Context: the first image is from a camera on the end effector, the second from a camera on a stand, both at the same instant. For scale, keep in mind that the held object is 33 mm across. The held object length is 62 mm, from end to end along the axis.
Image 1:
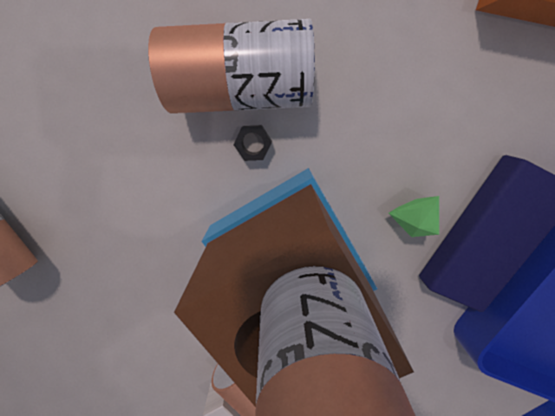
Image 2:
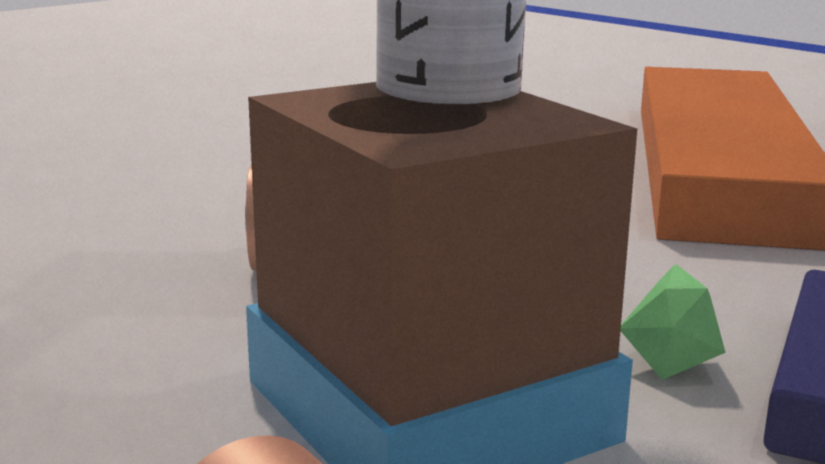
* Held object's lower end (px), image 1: (312, 310)
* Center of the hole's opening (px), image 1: (283, 347)
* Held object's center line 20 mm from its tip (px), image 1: (321, 362)
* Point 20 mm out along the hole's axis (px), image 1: (284, 401)
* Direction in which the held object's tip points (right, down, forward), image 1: [-0.01, -0.35, 0.94]
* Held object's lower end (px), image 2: (448, 87)
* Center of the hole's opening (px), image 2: (407, 113)
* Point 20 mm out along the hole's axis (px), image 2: (408, 19)
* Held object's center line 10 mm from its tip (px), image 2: (449, 43)
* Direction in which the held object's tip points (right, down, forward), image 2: [-0.02, 0.93, 0.36]
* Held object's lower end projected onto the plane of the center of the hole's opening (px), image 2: (448, 96)
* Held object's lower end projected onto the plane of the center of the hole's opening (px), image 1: (311, 306)
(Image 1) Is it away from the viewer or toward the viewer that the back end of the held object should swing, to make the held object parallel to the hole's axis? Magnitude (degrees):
1° toward
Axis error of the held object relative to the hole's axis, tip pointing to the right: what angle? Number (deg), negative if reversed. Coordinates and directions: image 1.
-1
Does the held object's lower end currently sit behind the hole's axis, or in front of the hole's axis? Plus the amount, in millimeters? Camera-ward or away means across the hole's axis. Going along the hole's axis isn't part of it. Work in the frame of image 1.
15.9 mm in front
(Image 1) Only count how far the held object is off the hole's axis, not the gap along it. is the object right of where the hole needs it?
yes
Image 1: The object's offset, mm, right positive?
10.7 mm
